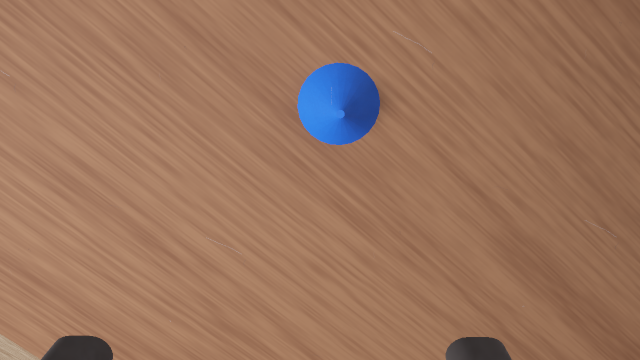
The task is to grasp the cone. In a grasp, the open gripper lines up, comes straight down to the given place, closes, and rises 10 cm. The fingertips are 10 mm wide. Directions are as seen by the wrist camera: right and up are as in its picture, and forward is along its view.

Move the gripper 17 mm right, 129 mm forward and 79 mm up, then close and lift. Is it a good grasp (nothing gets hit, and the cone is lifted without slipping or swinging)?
No.
